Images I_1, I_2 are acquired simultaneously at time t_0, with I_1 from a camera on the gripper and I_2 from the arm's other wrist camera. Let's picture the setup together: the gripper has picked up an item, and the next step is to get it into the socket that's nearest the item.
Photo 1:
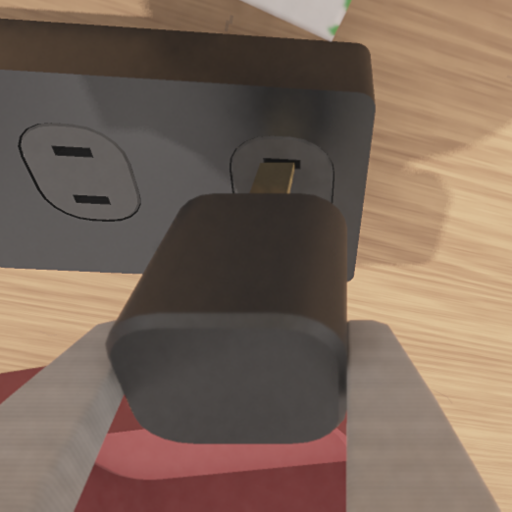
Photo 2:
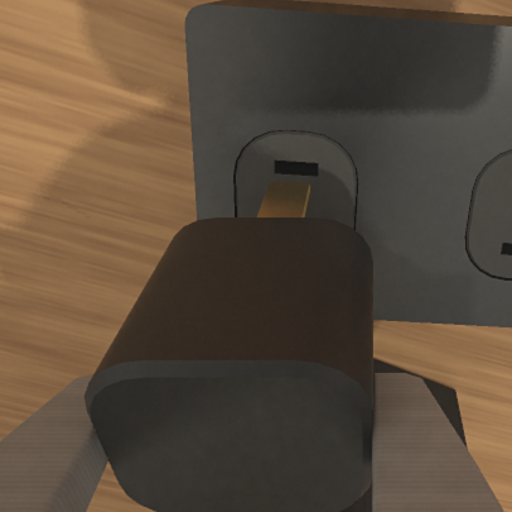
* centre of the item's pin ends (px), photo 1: (280, 192)
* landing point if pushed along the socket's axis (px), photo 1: (282, 182)
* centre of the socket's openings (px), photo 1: (282, 187)

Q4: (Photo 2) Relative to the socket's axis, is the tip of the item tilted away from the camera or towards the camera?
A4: towards

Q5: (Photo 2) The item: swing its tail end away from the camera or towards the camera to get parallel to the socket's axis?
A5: towards
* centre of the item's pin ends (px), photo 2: (293, 218)
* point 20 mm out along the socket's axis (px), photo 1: (266, 271)
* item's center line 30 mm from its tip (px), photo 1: (247, 328)

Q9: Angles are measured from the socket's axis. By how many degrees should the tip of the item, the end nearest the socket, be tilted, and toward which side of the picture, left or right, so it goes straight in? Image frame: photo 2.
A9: 2° to the right

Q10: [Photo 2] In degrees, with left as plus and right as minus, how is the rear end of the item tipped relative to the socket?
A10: -2°

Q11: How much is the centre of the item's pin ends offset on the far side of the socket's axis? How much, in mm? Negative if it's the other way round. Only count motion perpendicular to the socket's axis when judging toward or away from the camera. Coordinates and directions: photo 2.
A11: 1.3

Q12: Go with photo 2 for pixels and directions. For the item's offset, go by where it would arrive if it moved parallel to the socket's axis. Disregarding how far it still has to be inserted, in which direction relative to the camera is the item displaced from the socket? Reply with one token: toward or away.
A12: away

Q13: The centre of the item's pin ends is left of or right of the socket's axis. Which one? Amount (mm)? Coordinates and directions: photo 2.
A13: right, 0.4 mm

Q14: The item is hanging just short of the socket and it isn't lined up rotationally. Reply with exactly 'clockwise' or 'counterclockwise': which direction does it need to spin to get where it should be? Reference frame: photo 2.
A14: clockwise

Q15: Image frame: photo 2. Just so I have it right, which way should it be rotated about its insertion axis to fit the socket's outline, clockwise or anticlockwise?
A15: Clockwise
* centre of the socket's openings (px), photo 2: (295, 203)
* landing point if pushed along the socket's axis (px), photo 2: (295, 210)

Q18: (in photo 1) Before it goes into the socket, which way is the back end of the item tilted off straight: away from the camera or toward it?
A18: The back end is tilted 7° toward the camera.

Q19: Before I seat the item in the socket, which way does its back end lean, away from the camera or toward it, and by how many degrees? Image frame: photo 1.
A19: Toward the camera, by 7 degrees.
